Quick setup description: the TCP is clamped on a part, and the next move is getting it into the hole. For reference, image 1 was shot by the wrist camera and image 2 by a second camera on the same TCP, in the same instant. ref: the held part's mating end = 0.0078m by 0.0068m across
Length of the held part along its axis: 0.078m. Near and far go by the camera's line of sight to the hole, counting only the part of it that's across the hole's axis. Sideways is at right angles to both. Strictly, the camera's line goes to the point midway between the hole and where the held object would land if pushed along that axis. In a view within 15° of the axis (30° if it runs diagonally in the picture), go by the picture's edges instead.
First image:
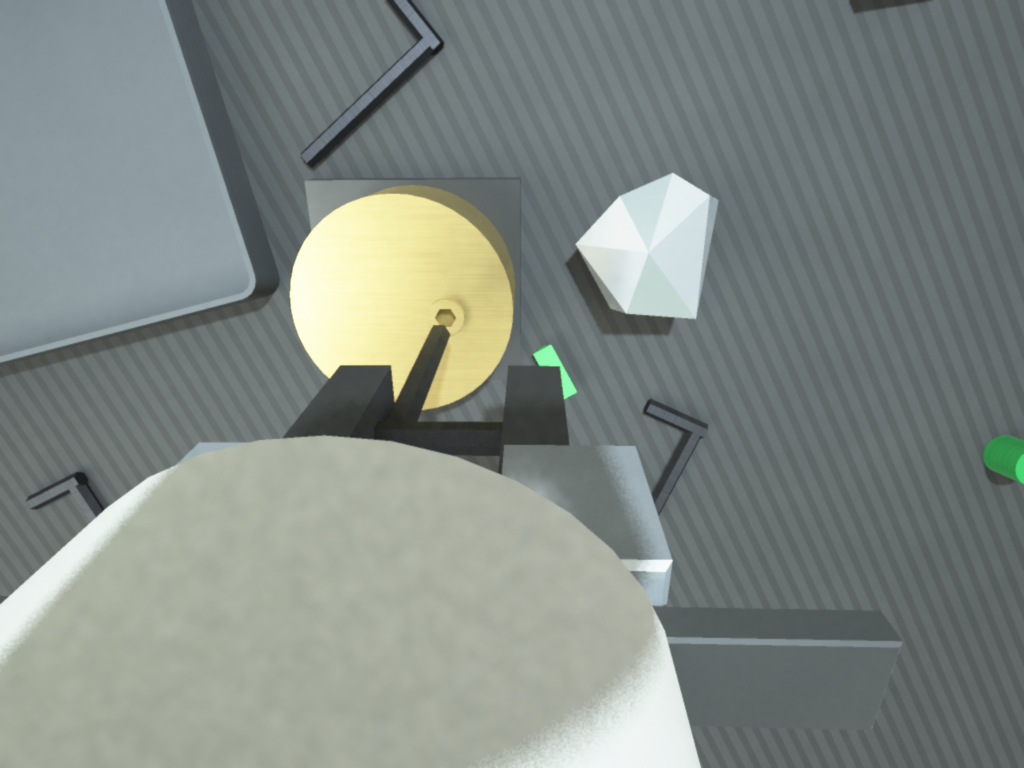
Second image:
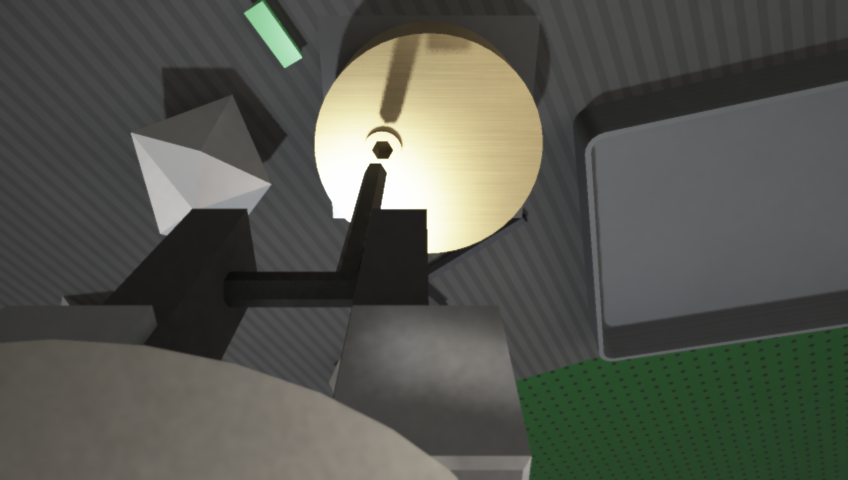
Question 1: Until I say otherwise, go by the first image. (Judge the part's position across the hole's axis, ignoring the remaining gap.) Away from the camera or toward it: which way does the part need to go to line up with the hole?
away

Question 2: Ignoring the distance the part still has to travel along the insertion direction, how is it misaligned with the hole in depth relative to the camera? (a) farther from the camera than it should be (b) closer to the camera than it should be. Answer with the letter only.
b
